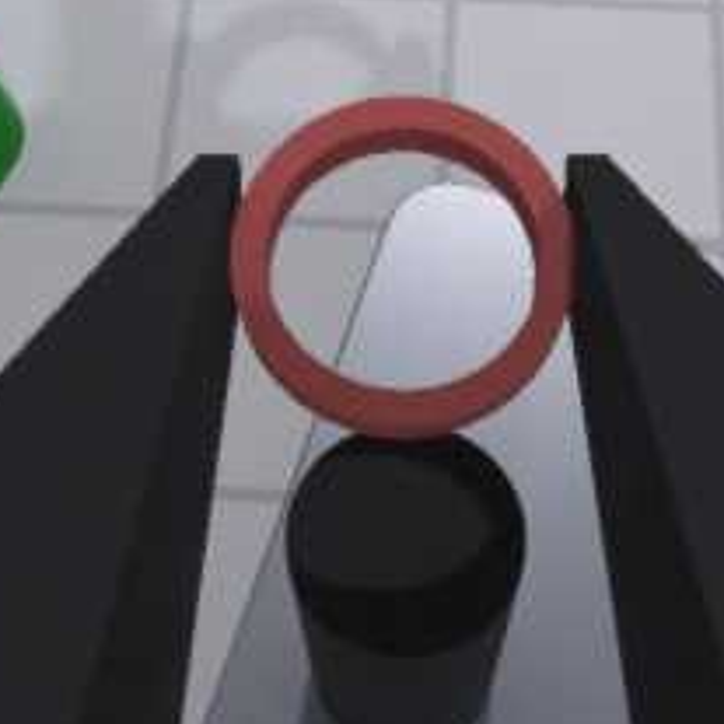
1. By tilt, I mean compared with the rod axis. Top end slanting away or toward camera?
toward
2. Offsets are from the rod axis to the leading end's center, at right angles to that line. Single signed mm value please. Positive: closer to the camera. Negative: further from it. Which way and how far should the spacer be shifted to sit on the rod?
19.9
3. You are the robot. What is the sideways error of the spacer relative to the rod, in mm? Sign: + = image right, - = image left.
-0.6 mm
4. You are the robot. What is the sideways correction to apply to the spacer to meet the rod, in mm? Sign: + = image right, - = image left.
+0.6 mm
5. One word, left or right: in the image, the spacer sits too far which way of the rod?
left
